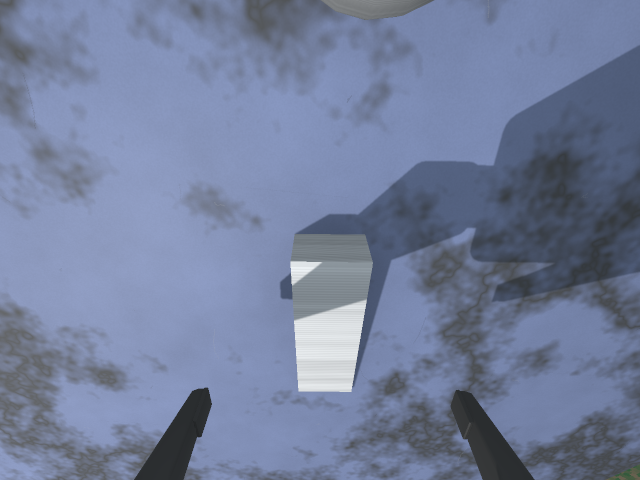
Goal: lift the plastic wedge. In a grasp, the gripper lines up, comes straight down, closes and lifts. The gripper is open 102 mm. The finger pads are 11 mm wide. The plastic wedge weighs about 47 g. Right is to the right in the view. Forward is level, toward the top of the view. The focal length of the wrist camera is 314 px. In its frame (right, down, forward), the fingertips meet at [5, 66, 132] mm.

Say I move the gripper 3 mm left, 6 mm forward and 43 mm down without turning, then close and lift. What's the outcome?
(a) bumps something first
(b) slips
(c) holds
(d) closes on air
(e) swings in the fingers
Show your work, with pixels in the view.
Open fingertips: [228, 314] and [419, 316]
Their height above the table: 4 mm
Way in: clear.
The fingers overlap it by 12 mm from their tips.
Width at the pads: 32 mm
Once gripped, the pads press on it head-on.
Weight: about 47 g
Center of mass: [328, 312], 6 mm horizontally from the middle of where it's gripped
The pads can hold that.
Answer: c
